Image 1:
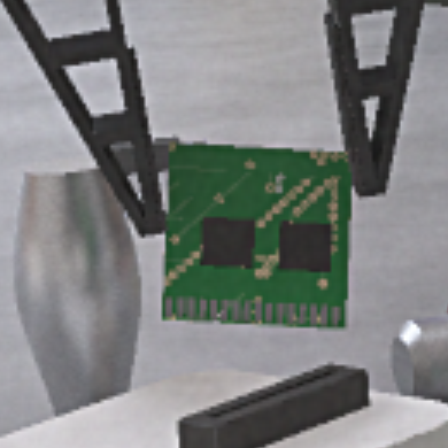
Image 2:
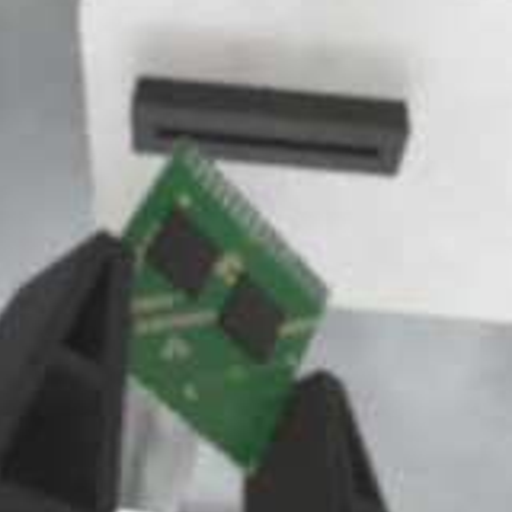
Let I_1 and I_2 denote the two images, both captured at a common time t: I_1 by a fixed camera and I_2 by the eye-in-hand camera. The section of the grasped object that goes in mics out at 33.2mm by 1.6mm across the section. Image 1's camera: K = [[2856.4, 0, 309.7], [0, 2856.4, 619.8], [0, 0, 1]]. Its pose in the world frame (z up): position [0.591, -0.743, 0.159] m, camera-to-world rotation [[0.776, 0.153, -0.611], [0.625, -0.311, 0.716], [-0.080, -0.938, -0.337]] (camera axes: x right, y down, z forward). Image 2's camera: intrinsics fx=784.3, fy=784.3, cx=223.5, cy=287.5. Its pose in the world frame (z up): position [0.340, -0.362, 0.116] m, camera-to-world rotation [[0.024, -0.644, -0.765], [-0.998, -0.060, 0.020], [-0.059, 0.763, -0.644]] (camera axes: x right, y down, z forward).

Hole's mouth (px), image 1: (274, 393)
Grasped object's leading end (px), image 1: (253, 324)
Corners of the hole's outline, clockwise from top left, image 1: (205, 416), (330, 370), (339, 371), (214, 418)
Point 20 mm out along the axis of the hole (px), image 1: (264, 285)
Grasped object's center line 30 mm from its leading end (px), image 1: (261, 158)
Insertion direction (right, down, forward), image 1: [0.08, 0.94, 0.34]
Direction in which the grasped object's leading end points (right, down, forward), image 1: [-0.04, 1.00, -0.01]
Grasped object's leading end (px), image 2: (261, 218)
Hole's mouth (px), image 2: (267, 142)
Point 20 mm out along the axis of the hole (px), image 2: (264, 238)
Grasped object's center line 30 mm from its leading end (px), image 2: (170, 393)
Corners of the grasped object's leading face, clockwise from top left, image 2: (180, 138), (187, 134), (332, 289), (324, 291)
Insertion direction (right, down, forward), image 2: [0.06, -0.76, 0.64]
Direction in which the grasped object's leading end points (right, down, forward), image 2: [0.40, -0.77, 0.50]
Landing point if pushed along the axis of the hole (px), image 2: (263, 161)
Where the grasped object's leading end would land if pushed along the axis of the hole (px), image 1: (259, 390)
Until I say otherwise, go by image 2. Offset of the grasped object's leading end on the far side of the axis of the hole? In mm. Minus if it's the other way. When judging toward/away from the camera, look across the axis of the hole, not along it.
3.7
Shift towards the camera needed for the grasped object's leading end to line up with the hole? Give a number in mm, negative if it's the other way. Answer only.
3.7
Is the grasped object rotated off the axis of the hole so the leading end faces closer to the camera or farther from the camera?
Closer
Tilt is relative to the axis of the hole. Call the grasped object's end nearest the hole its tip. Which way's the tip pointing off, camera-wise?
Toward the camera.
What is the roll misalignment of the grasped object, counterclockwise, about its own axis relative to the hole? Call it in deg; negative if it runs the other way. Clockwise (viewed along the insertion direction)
-43
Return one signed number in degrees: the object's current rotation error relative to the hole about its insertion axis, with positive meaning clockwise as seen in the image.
43
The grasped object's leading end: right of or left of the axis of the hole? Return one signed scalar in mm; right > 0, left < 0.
-0.6
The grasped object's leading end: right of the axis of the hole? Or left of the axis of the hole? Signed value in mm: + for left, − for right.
0.6
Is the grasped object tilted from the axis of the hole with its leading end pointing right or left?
Right
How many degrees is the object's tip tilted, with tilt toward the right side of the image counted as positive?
20°
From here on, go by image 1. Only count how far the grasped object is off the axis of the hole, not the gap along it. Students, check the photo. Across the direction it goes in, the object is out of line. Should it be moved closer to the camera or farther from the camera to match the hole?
Closer
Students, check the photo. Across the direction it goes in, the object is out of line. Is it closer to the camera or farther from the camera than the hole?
Farther
